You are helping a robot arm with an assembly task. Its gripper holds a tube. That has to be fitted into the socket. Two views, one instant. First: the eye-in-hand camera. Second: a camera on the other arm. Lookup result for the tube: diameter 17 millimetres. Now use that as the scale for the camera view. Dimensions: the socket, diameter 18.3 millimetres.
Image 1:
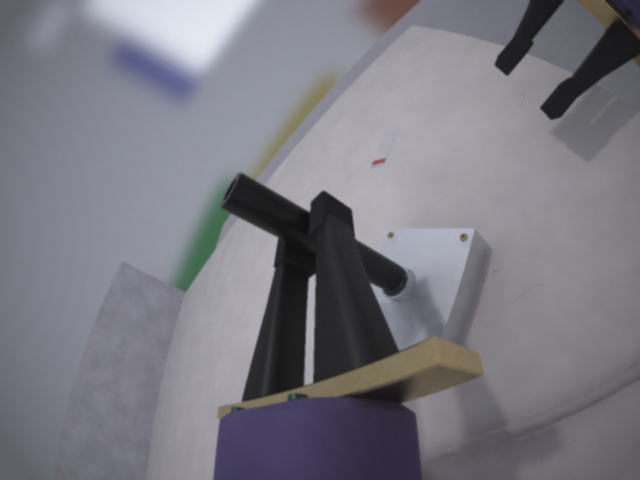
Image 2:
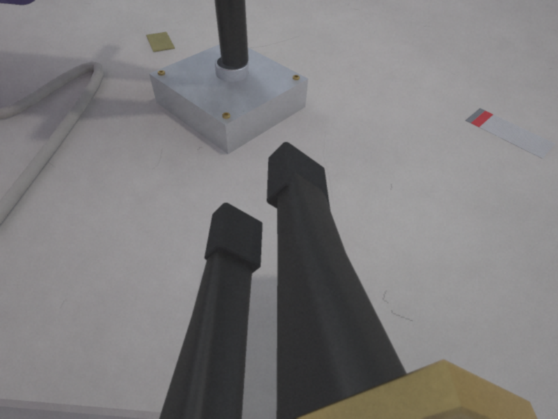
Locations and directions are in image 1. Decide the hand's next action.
Shift the tube 1 mm down in the image and 2 mm towards the camera. Then guide it straight in.

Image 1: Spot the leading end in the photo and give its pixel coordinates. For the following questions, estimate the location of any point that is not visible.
[391, 277]

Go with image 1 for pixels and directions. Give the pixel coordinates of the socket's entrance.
[394, 281]

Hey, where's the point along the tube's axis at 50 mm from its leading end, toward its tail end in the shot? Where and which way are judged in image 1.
[325, 241]

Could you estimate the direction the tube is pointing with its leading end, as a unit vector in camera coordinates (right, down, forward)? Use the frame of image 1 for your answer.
[0.77, 0.43, 0.48]

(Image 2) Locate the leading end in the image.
[235, 59]

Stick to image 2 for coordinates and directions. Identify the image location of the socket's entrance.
[231, 61]

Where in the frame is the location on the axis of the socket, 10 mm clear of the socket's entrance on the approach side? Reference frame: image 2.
[230, 46]

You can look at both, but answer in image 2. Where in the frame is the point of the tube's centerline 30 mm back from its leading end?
[230, 8]

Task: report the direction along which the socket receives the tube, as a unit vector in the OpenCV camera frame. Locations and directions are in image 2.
[-0.03, 0.65, 0.76]

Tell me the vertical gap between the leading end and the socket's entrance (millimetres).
1 mm

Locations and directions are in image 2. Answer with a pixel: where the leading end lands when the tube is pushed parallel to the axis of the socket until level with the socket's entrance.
[235, 62]

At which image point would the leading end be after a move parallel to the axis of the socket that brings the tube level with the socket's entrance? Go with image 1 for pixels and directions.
[393, 278]
